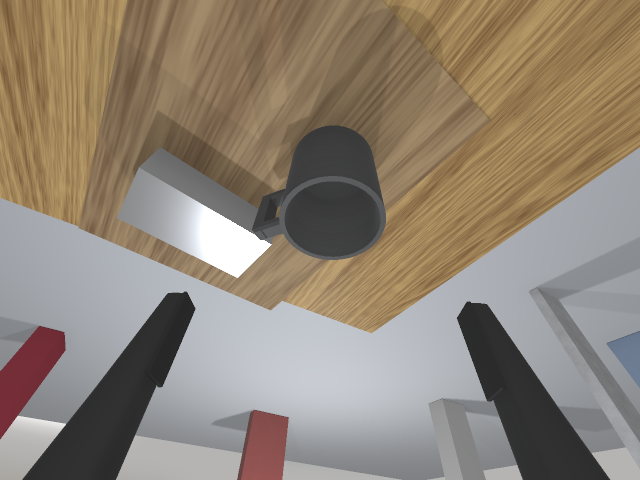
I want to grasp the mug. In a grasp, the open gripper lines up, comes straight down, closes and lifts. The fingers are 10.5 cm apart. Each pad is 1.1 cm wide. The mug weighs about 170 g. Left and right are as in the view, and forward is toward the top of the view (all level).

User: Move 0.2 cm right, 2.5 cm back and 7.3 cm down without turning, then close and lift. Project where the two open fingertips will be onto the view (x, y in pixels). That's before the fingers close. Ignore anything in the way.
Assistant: (249, 229) and (413, 233)

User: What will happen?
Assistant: The fingers miss it, and close on air.

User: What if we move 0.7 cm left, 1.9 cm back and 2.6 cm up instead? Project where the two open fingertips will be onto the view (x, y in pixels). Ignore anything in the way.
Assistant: (163, 387) and (447, 400)

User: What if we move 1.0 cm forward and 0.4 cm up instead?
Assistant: (180, 292) and (473, 302)

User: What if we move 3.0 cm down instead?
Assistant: (215, 248) and (439, 254)

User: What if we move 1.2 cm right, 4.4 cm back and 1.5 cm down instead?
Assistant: (249, 326) and (446, 333)

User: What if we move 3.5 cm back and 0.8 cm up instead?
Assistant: (208, 360) and (441, 370)

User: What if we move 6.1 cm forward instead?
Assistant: (118, 155) and (545, 165)
